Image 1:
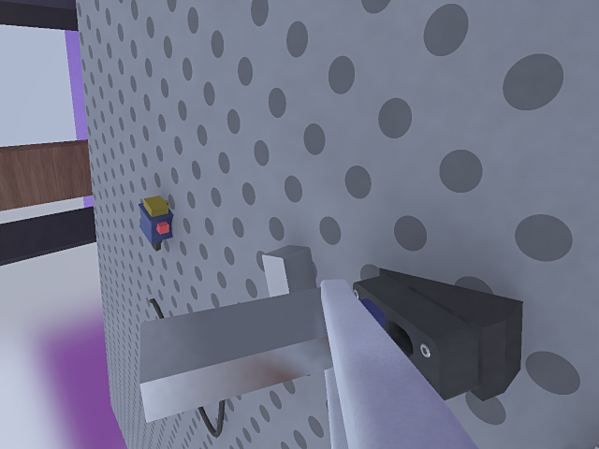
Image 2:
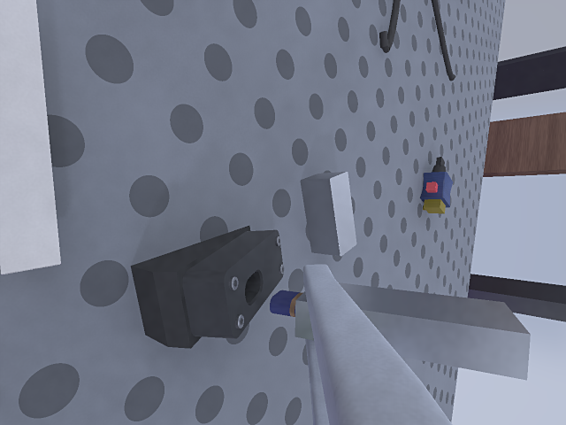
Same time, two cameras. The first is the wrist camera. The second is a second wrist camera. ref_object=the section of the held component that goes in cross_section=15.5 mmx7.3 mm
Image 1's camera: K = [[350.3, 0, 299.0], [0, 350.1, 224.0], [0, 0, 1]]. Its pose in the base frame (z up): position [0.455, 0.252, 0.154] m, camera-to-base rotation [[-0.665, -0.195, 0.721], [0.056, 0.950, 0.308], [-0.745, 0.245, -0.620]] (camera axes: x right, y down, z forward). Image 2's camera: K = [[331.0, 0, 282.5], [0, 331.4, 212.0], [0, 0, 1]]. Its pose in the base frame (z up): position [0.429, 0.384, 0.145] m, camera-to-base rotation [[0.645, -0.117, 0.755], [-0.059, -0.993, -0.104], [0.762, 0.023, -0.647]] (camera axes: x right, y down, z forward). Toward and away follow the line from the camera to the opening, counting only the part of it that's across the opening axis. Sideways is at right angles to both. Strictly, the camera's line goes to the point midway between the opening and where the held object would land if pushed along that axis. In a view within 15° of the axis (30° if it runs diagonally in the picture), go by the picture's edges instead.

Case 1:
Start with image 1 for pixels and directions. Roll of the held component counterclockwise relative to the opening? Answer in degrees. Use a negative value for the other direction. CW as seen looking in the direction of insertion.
-8

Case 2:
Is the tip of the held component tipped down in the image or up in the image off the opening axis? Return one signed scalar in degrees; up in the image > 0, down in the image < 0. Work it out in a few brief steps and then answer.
Tip at [374, 311]
50 mm back along its center line: [256, 340]
If it were straight, that would be at [255, 346]
The difference has a component of 4.5 px up in the image
At about 2.87 px/mm, that's 4.5 / 2.87 = 1.6 mm
Its rear end leans asin(1.6 / 50) = 2° that way, so its tip points down in the image
=> -2

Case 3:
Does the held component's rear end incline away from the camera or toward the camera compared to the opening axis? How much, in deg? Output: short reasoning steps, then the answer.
If it were straight, the held component would be seen about 66° from end-on
It's seen about 59° from end-on
Its rear end leans 66 - 59 = 7° toward the camera, so its tip points away from the camera
=> Toward, 7 degrees

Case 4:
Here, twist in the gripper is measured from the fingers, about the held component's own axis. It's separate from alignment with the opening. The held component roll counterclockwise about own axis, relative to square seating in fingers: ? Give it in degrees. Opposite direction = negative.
-8
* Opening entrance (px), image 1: [398, 337]
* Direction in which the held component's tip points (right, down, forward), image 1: [0.92, -0.11, 0.37]
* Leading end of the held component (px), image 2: [276, 301]
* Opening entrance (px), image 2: [254, 286]
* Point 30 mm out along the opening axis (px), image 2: [326, 287]
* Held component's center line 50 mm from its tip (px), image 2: [398, 319]
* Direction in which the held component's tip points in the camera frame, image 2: [-0.93, -0.04, 0.36]
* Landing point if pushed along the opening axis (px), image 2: [263, 300]
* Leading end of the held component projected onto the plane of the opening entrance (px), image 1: [387, 308]

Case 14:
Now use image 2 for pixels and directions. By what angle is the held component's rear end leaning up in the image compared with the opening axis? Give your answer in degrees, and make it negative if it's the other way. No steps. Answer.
-7

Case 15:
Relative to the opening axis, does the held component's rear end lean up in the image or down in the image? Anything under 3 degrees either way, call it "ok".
Down
